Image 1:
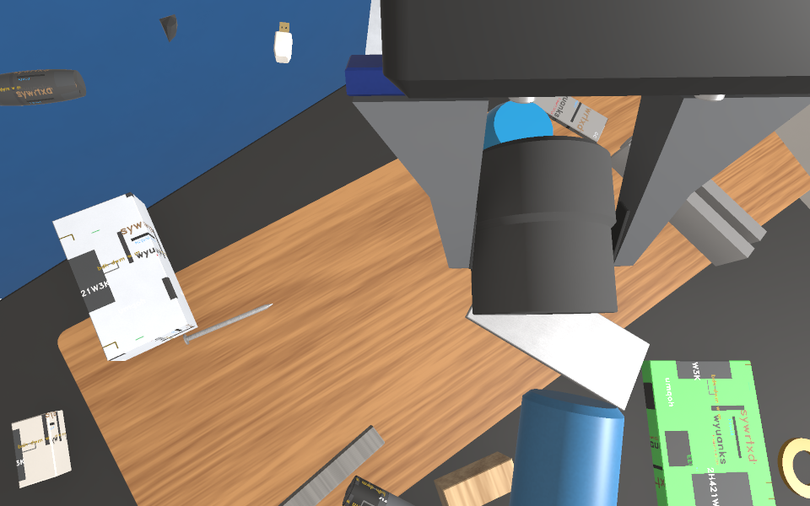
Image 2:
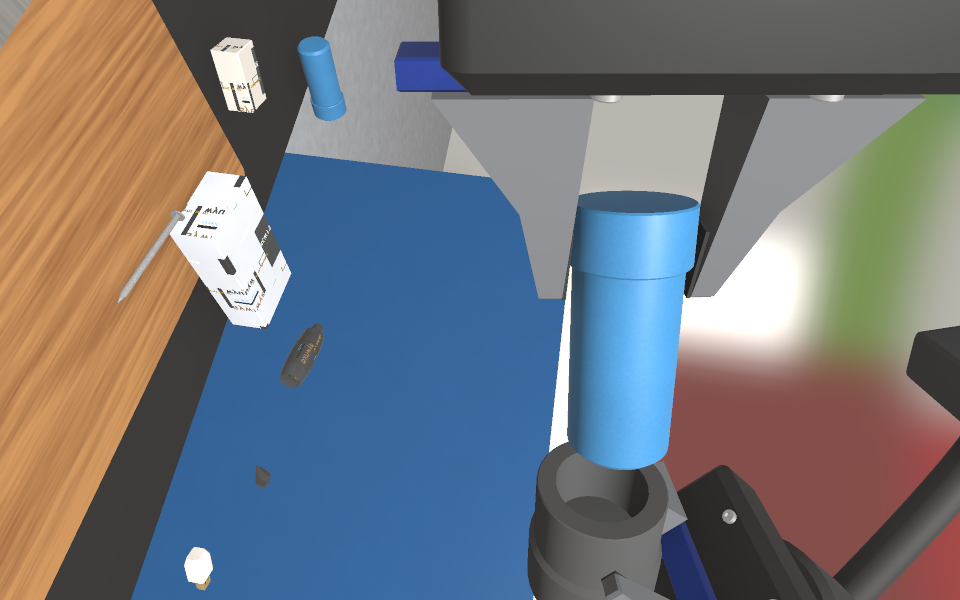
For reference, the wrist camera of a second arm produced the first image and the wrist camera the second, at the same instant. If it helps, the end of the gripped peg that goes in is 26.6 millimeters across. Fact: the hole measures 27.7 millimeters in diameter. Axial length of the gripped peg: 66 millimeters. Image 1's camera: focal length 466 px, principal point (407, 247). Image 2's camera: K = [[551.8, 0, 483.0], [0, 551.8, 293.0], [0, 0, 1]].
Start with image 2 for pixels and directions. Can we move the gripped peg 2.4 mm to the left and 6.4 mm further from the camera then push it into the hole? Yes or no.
No. Tilt the gripped peg's rear end 4° to the right and 9° nearer to the camera, pivoting on its tip. Then make that move, and slide it straight in.

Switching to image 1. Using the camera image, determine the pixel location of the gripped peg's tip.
(572, 398)

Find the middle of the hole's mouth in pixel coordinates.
(542, 313)

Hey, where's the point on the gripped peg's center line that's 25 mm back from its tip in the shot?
(562, 493)

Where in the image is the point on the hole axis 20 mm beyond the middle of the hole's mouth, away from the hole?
(546, 386)

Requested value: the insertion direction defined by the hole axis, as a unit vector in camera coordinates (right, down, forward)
[-0.01, -0.99, 0.16]

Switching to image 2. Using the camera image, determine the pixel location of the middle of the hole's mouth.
(601, 483)

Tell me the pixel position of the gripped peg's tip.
(616, 443)

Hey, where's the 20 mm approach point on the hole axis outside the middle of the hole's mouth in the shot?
(608, 434)

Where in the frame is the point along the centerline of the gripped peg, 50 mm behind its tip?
(627, 267)

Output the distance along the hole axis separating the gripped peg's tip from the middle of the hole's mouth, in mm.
23.1 mm

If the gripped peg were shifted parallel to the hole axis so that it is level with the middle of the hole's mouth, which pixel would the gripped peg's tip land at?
(607, 502)

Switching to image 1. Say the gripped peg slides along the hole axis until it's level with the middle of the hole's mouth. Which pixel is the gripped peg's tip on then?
(566, 313)
